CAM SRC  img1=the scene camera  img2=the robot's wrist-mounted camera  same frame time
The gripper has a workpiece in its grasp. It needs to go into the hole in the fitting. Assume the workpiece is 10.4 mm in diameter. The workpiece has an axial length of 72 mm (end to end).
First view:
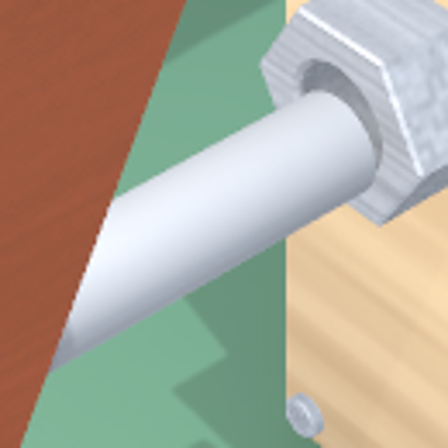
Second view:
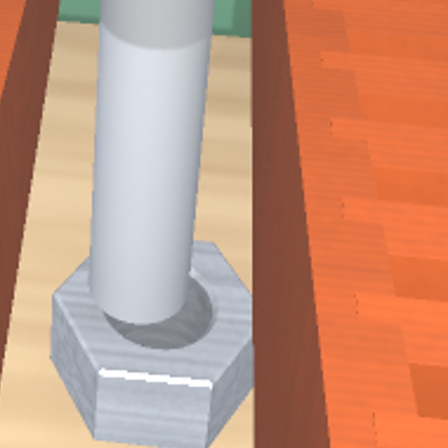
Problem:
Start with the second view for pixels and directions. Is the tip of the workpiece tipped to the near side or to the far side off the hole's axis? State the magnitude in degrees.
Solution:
1° to the far side
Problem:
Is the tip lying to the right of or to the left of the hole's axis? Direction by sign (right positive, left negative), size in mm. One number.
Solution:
-2
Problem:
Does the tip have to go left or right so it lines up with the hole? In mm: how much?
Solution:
2 mm right
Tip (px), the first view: (336, 142)
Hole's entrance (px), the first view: (336, 119)
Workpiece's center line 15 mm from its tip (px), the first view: (211, 212)
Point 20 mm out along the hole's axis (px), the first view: (169, 213)
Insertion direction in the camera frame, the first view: [0.80, -0.42, 0.43]
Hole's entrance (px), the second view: (159, 302)
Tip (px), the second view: (138, 284)
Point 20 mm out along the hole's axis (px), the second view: (172, 155)
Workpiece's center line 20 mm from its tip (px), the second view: (148, 137)
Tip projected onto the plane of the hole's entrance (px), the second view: (137, 298)
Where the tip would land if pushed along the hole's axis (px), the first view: (353, 132)
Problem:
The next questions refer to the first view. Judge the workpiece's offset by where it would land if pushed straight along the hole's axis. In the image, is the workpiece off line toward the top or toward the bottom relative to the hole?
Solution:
Toward the bottom
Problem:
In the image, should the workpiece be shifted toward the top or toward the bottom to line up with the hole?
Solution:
Toward the top
